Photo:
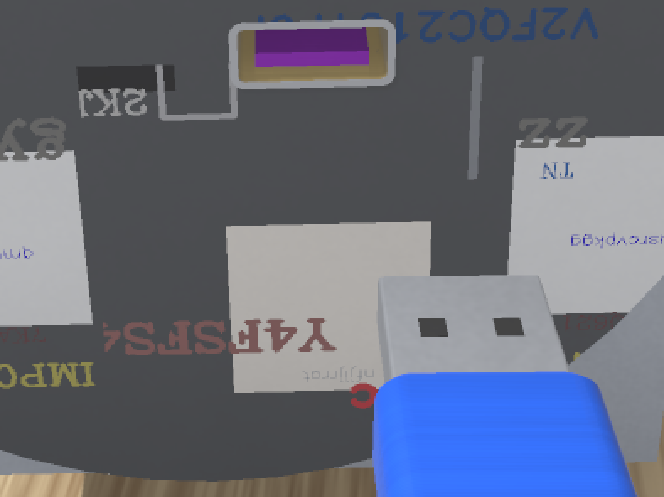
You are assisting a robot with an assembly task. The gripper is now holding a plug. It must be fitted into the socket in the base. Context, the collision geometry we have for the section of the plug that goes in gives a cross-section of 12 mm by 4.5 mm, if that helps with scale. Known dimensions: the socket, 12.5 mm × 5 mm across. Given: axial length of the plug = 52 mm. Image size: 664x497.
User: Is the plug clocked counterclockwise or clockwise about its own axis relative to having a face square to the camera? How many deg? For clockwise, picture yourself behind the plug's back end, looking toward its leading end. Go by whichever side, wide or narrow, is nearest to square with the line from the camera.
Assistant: 13° clockwise

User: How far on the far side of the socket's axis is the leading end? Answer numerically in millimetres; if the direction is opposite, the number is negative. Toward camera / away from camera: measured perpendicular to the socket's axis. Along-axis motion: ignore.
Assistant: +13

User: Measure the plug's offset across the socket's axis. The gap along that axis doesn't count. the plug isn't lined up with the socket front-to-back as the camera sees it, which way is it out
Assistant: back, away from the camera

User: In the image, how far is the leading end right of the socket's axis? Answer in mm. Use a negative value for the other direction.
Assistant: +8

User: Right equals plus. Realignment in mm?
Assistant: -8 mm

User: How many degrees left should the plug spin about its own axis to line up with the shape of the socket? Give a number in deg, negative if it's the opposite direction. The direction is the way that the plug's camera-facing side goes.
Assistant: +1

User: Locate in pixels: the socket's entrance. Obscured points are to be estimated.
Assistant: (312, 54)

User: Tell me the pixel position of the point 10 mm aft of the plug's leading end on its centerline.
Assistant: (479, 398)

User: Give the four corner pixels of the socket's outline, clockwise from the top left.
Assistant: (236, 30), (387, 26), (387, 78), (238, 82)

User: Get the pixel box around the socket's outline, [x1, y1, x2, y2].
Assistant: [236, 26, 387, 82]

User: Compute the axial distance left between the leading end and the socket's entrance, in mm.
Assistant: 16

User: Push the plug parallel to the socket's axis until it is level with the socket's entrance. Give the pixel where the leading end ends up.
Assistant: (430, 168)
